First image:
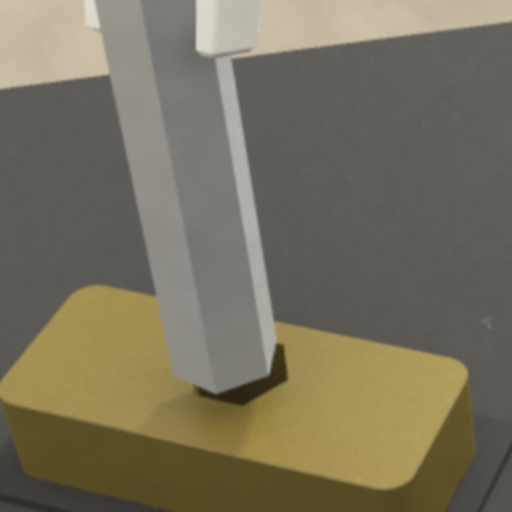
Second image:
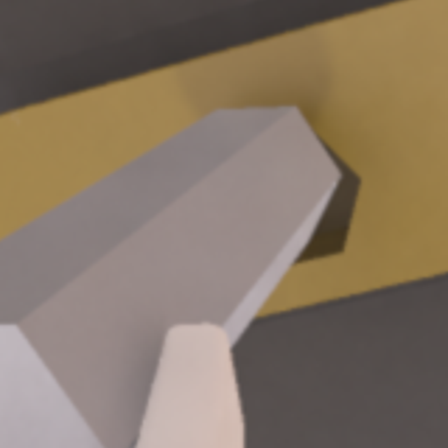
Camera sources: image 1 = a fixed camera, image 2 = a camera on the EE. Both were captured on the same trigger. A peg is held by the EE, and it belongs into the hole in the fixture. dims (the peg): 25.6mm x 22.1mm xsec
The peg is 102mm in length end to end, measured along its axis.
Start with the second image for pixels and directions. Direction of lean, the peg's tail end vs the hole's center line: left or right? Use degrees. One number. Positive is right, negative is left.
1
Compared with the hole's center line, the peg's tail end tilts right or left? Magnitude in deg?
right, 1 degree
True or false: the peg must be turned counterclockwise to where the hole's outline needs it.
True
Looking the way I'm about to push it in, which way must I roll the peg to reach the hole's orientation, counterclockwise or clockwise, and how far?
Counterclockwise, 12°.
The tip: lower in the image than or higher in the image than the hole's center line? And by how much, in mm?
higher, 5.1 mm
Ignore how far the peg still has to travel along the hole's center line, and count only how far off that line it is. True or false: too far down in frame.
False
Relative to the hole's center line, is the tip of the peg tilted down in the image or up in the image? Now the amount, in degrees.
up, 2 degrees
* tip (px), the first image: [225, 357]
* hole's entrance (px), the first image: [239, 369]
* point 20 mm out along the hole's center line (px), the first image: [225, 306]
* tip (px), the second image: [262, 176]
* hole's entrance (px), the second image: [288, 198]
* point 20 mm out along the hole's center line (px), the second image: [259, 223]
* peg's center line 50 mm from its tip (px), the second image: [165, 267]
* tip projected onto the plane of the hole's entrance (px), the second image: [274, 167]
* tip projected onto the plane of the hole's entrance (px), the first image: [231, 385]
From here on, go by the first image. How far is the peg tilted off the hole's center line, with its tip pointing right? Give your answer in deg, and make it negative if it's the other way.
-1
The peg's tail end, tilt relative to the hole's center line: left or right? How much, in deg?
right, 1 degree
